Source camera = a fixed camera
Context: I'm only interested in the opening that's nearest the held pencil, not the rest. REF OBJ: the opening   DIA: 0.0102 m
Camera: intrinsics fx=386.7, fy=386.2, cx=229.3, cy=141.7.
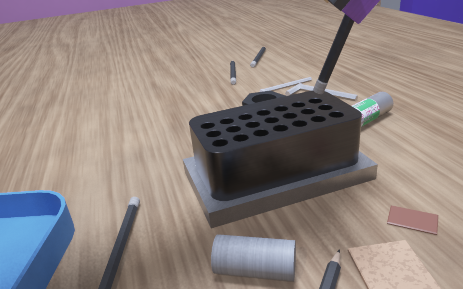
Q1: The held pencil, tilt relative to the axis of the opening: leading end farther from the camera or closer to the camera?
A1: Farther
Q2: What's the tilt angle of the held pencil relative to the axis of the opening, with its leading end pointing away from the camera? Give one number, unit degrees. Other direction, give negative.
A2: 7
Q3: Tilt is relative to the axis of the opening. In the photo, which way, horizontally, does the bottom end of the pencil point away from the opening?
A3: Left
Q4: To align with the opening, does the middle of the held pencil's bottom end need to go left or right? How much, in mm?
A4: Right, 0.6 mm
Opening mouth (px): (318,118)
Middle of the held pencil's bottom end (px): (317,92)
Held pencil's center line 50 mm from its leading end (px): (348,20)
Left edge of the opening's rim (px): (310,118)
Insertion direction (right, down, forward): [0.09, 0.88, 0.48]
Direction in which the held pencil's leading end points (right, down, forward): [-0.22, 0.76, 0.61]
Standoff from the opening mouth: 18.9 mm
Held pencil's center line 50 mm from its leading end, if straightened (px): (319,15)
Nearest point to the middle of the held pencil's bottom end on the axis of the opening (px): (318,92)
